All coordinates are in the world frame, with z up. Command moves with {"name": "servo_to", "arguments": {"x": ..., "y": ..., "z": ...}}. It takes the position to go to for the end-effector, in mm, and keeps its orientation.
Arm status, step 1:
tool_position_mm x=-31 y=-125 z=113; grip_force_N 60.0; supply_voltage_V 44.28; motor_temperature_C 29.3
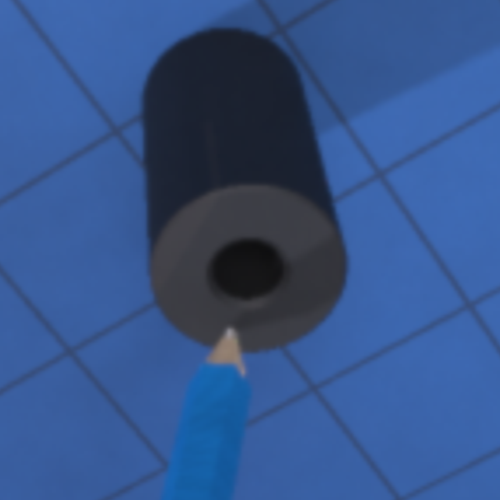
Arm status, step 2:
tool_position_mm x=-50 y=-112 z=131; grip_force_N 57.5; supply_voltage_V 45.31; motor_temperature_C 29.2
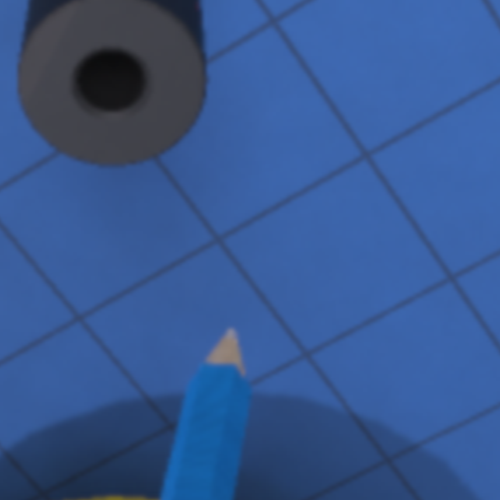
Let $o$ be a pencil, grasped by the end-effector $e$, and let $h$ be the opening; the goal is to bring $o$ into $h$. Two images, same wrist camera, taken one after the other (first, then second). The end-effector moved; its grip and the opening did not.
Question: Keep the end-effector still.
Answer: {"name": "servo_to", "arguments": {"x": -50, "y": -112, "z": 131}}
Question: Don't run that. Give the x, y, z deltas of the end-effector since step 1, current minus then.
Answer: x=-19 y=13 z=18
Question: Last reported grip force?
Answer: 57.5 N
